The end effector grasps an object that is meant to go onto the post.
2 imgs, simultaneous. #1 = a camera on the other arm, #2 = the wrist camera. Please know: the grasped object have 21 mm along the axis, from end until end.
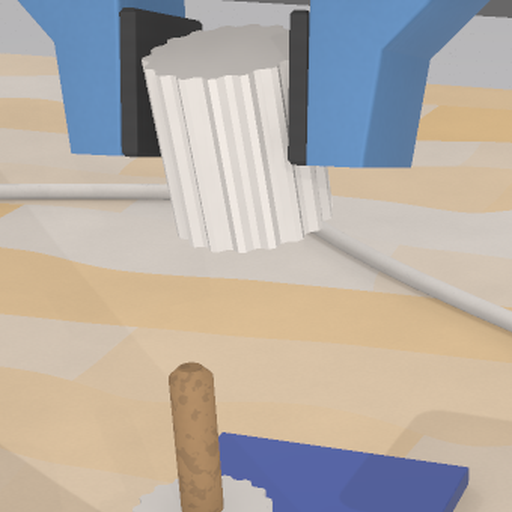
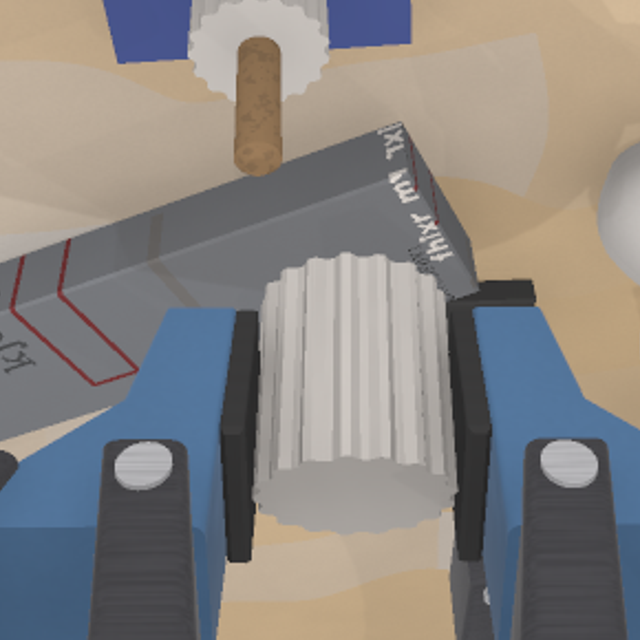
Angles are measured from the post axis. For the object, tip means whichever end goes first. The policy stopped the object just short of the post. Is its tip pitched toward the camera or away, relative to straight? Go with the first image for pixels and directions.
Its tip is pitched away from the camera.
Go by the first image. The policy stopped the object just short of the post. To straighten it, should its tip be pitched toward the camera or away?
Its tip should be pitched toward the camera.
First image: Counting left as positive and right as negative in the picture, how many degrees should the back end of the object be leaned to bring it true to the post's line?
-6°
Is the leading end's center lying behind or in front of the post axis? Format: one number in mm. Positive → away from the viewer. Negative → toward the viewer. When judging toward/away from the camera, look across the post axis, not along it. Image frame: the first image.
-4.1
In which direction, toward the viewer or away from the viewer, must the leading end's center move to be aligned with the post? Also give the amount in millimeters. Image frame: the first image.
away, 4.1 mm
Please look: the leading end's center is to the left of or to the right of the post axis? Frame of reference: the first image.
right
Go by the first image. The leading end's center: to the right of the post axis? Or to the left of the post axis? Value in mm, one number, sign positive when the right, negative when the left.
9.7
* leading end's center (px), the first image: (254, 218)
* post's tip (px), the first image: (190, 367)
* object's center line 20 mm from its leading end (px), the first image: (227, 57)
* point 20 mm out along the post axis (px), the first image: (176, 222)
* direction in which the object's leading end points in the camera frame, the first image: [0.08, 0.80, 0.59]
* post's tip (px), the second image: (257, 167)
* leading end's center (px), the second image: (353, 302)
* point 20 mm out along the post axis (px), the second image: (256, 300)
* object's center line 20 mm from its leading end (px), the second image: (354, 489)
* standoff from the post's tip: 21.5 mm
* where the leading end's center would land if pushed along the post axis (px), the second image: (343, 158)
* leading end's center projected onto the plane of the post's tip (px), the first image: (264, 375)
